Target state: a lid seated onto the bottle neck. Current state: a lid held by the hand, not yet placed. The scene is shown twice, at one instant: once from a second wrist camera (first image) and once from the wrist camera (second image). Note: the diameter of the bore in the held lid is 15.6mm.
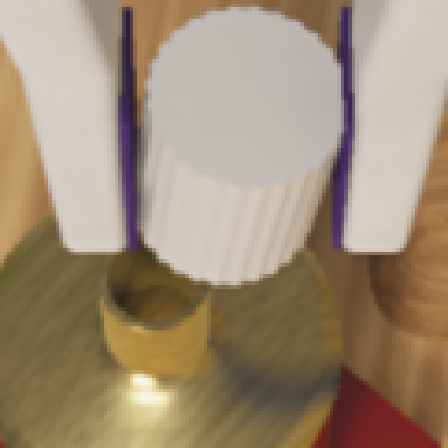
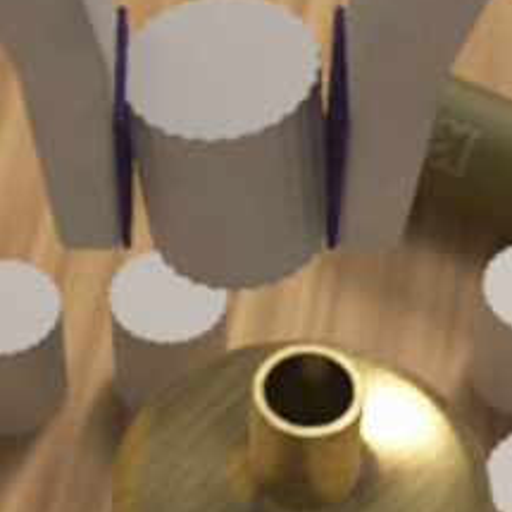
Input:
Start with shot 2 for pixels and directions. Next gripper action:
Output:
Swing the lid's upper end 6° to the right, pivoting on its leading end. Move the lid 8.8 mm to the right and 2.0 mm nearer to the camera. Then guide it straight on.

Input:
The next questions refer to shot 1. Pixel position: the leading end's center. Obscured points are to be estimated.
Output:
[223, 200]

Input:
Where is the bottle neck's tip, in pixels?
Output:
[153, 279]

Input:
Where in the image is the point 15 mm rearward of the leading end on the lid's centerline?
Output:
[238, 138]

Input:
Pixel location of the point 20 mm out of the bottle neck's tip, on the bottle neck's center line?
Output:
[147, 213]

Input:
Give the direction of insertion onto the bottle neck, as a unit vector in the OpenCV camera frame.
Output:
[0.01, 0.35, 0.94]

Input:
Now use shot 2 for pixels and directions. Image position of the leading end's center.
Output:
[240, 218]

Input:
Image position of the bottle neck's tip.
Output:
[308, 389]

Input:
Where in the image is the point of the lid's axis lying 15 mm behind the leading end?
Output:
[227, 126]

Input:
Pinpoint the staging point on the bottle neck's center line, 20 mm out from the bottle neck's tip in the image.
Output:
[316, 287]

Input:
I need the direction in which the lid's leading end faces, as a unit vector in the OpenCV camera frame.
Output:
[0.11, 0.59, 0.80]

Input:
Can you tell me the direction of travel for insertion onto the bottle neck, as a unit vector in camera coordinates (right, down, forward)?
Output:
[0.01, 0.60, 0.80]

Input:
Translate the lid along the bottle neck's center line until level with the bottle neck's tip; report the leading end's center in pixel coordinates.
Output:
[237, 372]

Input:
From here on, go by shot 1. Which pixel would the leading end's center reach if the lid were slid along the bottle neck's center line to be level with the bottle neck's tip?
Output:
[222, 297]
